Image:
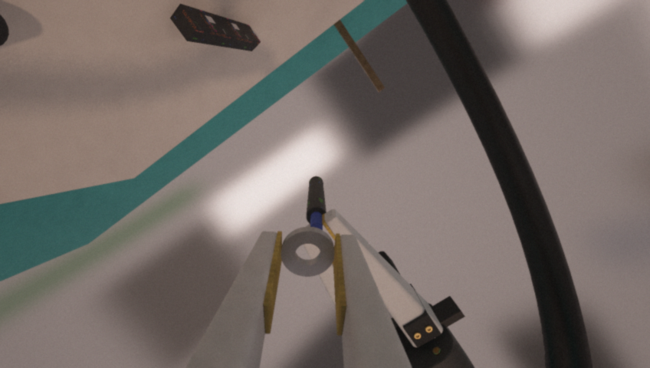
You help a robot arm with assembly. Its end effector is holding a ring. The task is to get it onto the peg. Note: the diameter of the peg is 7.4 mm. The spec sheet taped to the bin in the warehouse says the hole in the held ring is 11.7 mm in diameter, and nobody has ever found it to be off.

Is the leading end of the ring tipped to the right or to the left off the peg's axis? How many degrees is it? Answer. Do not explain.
1° left
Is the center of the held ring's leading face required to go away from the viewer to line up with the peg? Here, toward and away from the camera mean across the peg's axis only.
Yes
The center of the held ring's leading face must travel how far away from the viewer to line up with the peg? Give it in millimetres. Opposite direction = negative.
2.3
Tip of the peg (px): (316,228)
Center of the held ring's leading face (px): (308,249)
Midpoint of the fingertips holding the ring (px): (308,245)
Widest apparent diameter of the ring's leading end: 52 px
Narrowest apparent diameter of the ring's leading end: 44 px
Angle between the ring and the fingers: 9°
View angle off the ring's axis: 34°
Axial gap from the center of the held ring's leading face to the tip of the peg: 30.1 mm
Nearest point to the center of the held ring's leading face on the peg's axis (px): (316,253)
